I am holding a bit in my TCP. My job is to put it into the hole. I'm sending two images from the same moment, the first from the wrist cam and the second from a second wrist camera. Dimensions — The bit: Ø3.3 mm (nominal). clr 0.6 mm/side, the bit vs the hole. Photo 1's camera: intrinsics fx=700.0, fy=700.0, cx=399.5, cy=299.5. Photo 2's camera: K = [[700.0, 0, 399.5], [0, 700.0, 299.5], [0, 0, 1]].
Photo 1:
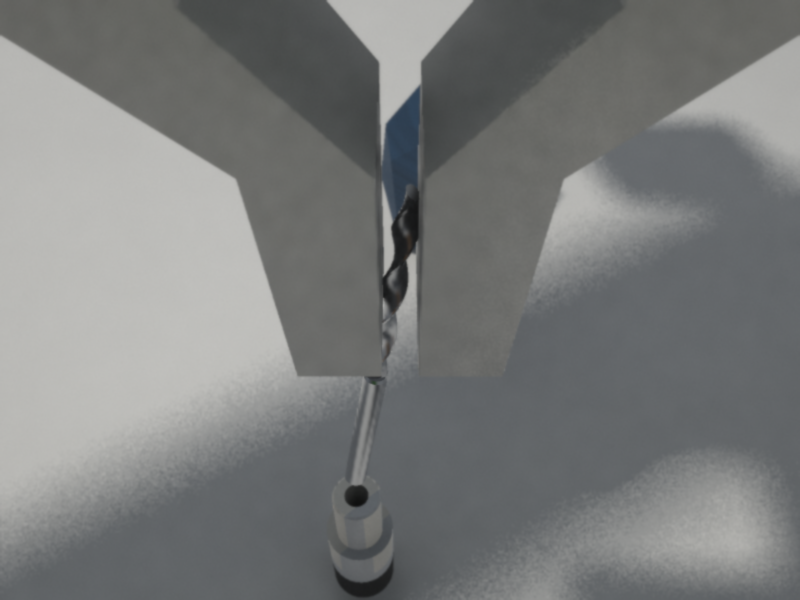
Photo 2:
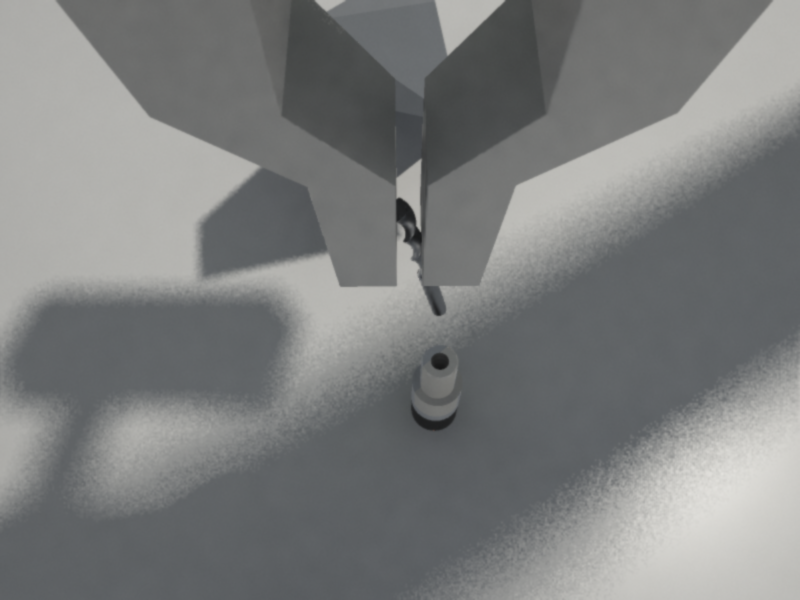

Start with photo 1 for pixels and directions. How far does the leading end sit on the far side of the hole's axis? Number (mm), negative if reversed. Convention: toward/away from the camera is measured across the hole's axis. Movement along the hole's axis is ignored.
-5.3

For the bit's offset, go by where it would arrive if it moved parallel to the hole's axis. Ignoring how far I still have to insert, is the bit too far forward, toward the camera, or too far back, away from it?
It's too far forward.

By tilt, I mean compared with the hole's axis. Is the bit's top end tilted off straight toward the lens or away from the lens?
Away from the lens, 8 degrees.

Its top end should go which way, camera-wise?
Toward the camera.

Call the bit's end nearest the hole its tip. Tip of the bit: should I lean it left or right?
Right.

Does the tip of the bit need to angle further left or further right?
Further right
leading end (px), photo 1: (355, 477)
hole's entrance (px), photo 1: (356, 495)
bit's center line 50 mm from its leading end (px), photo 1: (408, 213)
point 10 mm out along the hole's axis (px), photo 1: (353, 469)
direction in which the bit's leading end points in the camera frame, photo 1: [-0.16, 0.75, 0.64]
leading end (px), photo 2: (439, 309)
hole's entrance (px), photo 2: (439, 361)
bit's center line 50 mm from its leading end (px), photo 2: (403, 214)
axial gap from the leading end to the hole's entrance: 17.6 mm
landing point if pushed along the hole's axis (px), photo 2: (435, 341)
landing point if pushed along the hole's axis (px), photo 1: (360, 523)
